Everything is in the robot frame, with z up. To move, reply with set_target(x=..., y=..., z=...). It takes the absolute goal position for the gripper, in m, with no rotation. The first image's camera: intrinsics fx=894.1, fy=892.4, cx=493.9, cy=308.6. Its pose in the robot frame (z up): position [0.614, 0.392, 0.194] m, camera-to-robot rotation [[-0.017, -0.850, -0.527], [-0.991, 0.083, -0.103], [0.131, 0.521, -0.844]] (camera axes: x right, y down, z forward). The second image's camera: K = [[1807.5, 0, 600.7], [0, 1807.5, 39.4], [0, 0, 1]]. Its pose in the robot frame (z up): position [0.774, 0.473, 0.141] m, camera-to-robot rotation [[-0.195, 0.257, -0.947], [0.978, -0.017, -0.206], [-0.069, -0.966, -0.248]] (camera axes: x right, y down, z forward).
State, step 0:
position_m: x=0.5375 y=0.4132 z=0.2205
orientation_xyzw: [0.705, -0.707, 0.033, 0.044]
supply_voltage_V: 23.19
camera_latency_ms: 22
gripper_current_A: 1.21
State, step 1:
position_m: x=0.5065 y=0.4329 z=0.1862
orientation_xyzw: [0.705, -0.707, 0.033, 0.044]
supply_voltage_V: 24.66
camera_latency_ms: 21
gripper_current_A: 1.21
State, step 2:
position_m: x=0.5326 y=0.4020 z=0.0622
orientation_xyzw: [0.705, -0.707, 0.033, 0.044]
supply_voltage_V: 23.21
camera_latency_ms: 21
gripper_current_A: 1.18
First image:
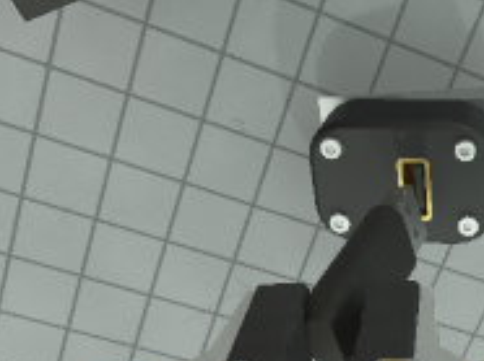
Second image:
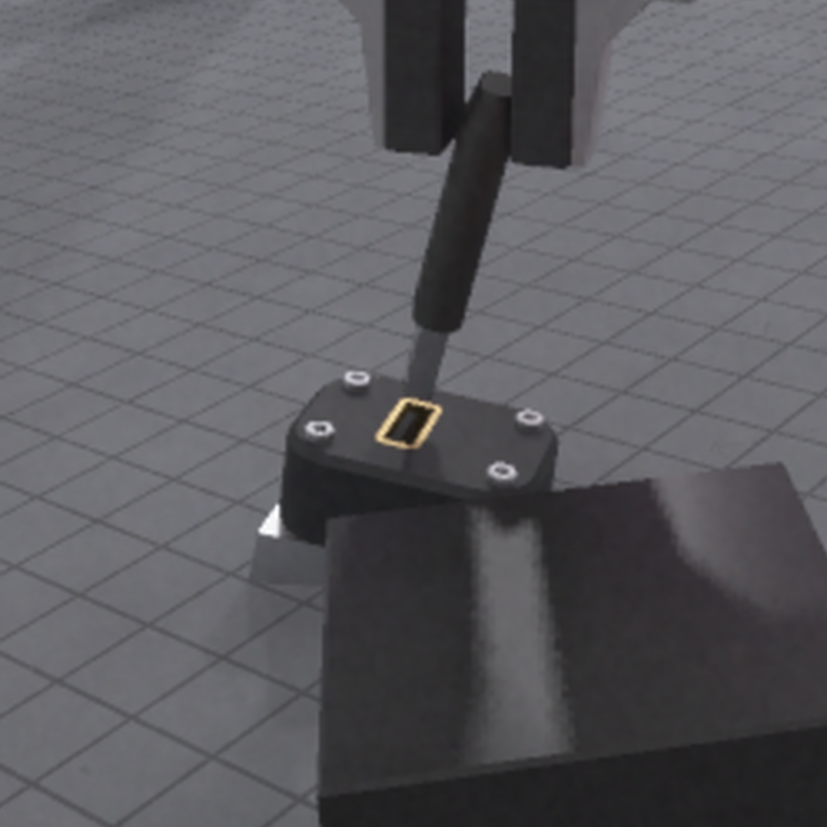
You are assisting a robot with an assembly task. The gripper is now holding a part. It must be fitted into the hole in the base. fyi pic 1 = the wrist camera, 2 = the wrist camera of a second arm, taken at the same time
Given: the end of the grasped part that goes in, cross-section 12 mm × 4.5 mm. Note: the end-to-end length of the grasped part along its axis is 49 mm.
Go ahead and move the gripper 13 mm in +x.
set_target(x=0.5456, y=0.4020, z=0.0622)
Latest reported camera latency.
21 ms
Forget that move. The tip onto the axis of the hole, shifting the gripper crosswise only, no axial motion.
set_target(x=0.5346, y=0.4019, z=0.0622)
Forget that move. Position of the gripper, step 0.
x=0.5375 y=0.4132 z=0.2205
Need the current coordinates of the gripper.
x=0.5326 y=0.4020 z=0.0622
